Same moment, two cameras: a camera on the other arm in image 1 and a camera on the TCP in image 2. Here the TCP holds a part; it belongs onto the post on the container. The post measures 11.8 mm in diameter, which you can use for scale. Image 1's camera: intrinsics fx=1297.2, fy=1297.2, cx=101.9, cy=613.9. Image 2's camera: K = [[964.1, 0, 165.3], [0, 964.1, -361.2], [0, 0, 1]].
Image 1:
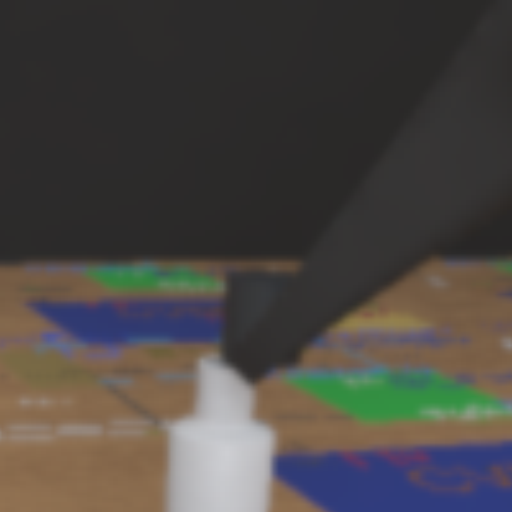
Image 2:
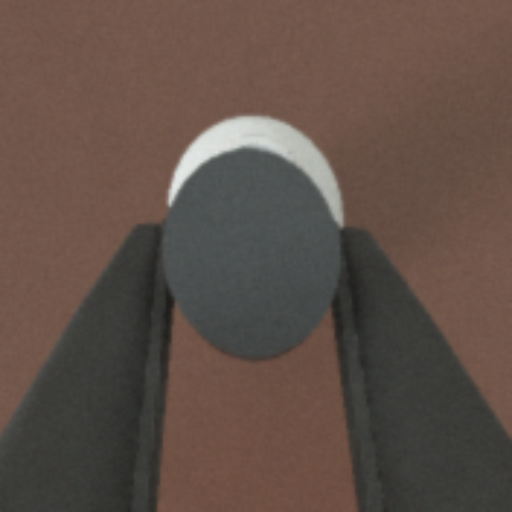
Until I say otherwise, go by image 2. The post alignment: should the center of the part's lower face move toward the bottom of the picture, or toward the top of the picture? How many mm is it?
7.1 mm up

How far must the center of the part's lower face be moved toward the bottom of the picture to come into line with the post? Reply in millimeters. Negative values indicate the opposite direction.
-7.1

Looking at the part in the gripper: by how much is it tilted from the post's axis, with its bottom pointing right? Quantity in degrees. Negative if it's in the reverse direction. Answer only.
0.0

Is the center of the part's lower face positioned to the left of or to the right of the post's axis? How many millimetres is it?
0.8 mm left

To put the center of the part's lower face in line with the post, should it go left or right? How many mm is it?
0.8 mm right
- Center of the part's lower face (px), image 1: (260, 360)
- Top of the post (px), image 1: (227, 362)
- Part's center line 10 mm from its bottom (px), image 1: (264, 310)
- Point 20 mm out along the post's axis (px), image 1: (234, 262)
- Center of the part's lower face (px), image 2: (251, 265)
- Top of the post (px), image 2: (255, 191)
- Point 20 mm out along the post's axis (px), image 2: (255, 157)
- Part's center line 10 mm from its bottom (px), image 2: (250, 254)
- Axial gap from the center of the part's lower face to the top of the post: 1.2 mm
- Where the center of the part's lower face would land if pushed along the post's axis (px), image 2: (251, 266)
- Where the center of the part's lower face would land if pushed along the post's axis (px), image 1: (260, 366)

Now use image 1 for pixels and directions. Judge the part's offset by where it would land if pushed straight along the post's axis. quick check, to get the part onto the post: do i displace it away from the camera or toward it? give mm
away from the camera, 2.5 mm

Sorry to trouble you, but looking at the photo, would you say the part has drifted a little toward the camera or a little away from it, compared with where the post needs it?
toward

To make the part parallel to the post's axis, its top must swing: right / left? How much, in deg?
0.0 degrees
